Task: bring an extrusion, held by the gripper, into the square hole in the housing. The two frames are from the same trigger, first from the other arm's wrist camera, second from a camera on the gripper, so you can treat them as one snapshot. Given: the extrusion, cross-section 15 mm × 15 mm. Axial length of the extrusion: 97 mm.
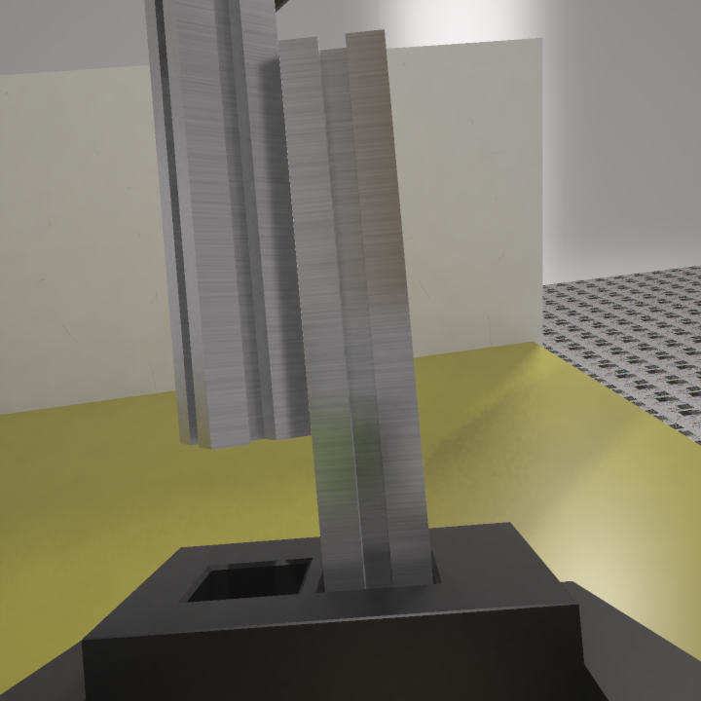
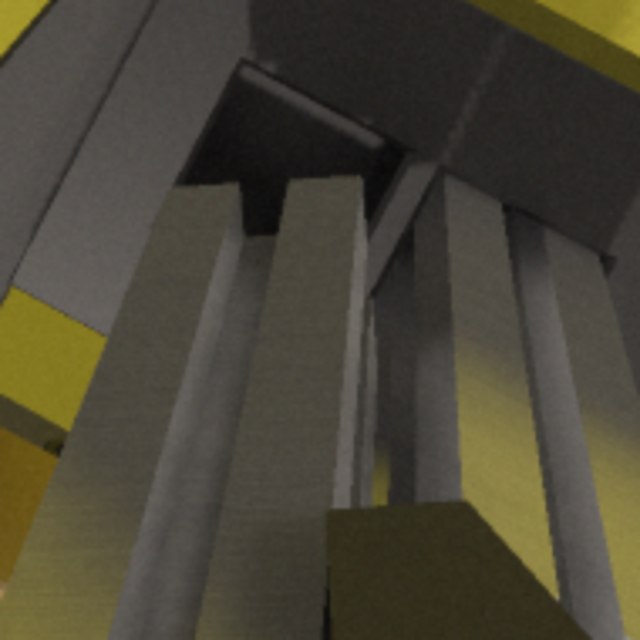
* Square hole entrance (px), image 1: [250, 578]
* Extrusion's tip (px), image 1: [243, 439]
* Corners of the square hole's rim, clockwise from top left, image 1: [211, 566], [308, 559], [296, 592], [182, 601]
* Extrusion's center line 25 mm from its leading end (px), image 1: [230, 272]
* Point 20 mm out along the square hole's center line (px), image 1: [239, 445]
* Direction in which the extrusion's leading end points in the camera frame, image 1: [0.09, 1.00, -0.02]
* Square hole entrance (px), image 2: [282, 190]
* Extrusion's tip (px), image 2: [272, 278]
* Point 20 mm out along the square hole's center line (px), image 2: [268, 256]
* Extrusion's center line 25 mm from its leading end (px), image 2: [250, 388]
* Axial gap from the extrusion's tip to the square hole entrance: 21 mm
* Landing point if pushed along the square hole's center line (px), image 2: [286, 206]
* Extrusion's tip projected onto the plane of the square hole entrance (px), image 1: [255, 580]
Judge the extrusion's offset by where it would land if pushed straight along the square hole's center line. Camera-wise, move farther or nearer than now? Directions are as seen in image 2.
Nearer
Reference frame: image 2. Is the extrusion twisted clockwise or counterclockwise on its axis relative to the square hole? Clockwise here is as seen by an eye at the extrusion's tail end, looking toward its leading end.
Counterclockwise
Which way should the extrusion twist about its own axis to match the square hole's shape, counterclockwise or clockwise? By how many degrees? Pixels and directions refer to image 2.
32 degrees clockwise
